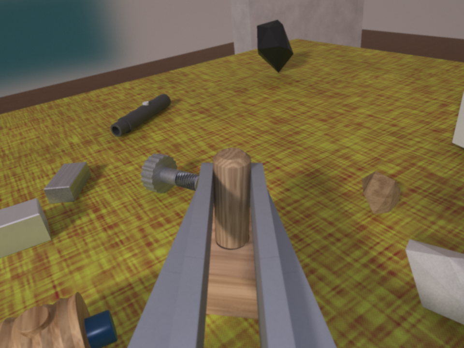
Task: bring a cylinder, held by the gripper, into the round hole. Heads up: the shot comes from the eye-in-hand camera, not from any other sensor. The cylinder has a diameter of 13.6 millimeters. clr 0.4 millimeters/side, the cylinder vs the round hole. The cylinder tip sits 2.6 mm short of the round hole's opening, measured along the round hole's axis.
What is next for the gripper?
Tilt the cylinder's rear end 6° left, pivoting on its tip. Shift the cylinder 4.8 mm away from the camera. Then slide it straight in.
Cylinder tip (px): (231, 240)
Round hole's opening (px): (232, 238)
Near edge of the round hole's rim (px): (233, 249)
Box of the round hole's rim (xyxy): [215, 227, 249, 249]
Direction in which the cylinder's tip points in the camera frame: [0.00, 0.86, 0.50]
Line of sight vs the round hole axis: 50°
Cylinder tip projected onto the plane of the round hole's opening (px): (232, 245)
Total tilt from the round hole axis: 6°
